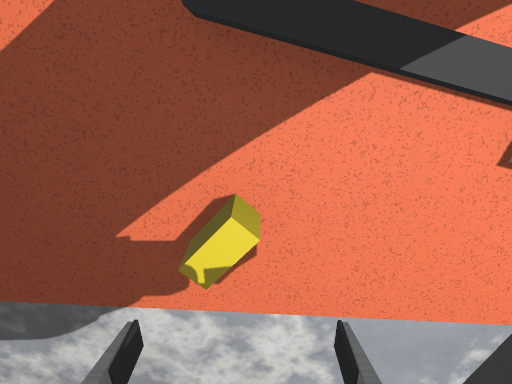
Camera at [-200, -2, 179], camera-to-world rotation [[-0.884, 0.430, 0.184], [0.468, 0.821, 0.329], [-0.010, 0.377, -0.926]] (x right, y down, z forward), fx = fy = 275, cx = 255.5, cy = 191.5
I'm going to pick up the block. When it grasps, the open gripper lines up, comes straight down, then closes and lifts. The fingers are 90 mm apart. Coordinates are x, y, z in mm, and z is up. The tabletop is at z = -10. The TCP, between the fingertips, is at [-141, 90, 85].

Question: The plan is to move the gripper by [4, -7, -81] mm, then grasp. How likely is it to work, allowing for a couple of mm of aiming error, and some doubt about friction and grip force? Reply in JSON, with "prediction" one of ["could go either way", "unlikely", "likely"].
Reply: {"prediction": "likely"}

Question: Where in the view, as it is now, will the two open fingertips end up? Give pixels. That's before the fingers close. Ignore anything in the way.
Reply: [175, 234] and [298, 234]

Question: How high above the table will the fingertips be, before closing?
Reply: 15 mm
